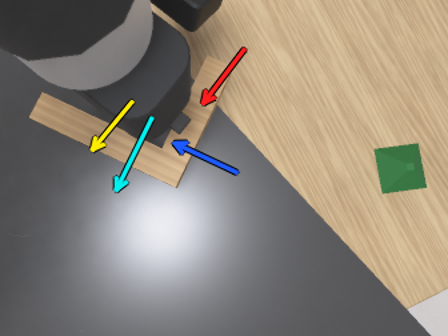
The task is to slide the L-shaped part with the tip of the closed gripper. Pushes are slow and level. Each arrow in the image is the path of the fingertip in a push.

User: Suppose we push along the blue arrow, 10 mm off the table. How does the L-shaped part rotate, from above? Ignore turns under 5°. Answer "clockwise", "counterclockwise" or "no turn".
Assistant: no turn

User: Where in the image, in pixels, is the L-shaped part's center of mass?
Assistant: (145, 129)

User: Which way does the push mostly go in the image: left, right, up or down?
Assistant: left

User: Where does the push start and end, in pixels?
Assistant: From (236, 172) to (174, 143)
